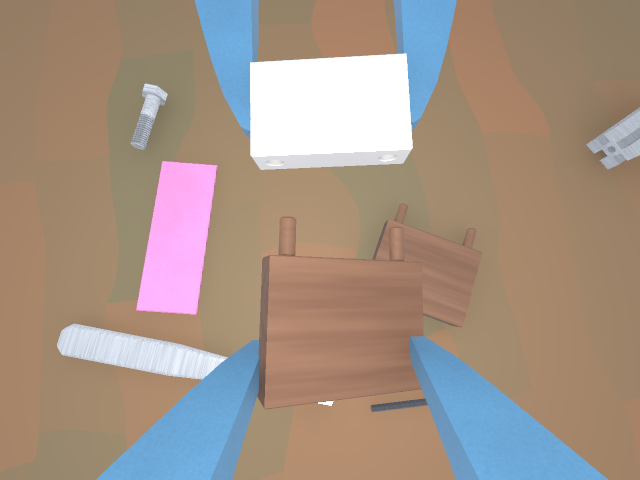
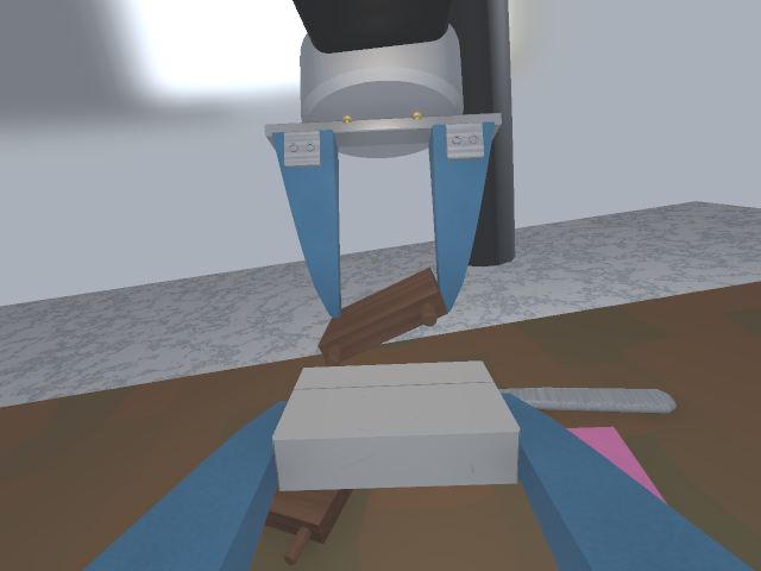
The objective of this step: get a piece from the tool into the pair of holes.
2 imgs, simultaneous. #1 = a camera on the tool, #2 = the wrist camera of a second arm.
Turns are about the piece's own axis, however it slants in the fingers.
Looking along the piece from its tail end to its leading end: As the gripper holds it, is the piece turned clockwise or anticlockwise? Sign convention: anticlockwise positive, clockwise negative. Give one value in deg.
-24
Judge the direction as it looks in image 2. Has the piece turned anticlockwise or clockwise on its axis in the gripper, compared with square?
Anticlockwise
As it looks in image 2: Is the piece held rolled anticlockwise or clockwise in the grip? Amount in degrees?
24° anticlockwise
